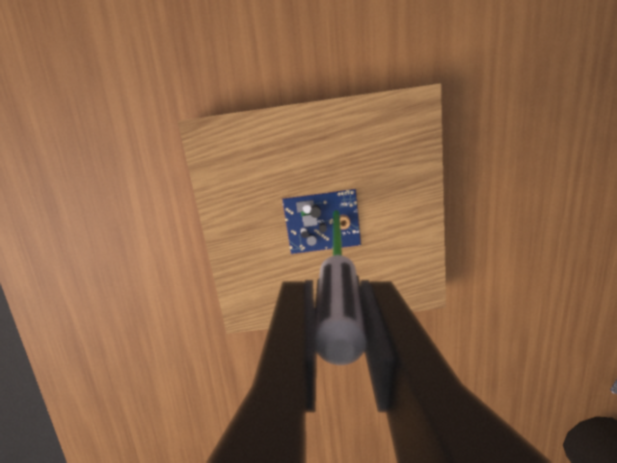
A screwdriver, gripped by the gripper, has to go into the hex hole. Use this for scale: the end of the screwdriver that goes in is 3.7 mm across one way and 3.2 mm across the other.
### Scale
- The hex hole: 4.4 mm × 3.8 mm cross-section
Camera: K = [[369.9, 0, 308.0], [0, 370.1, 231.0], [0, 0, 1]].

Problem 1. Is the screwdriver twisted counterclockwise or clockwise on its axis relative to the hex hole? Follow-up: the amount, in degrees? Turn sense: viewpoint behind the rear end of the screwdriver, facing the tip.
Can't tell exactly from this view: probably between 29 degrees clockwise and 9 degrees counterclockwise. A closer look or another angle would help.
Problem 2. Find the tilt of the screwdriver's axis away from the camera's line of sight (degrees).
15 degrees
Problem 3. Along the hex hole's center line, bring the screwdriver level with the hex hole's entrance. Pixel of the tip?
(335, 209)
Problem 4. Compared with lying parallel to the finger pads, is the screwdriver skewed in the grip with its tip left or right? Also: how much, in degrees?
right, 4 degrees
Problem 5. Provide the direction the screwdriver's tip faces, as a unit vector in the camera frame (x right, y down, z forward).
[0.06, -0.31, 0.95]
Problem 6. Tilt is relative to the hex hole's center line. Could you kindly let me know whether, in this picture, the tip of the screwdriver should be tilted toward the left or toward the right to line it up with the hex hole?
The tip should be tilted toward the left.
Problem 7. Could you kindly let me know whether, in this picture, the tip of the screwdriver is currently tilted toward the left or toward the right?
The tip is tilted toward the right.
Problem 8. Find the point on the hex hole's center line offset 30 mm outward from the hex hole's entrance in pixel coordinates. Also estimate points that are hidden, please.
(349, 240)
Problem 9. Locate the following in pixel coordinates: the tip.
(336, 213)
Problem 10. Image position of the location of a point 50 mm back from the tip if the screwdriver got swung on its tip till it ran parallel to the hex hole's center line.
(345, 243)
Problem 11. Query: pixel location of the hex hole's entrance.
(343, 223)
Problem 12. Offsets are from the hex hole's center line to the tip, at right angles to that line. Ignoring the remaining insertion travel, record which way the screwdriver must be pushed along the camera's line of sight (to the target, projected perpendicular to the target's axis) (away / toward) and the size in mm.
Away, 9 mm
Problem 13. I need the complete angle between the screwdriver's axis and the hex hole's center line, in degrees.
4 degrees
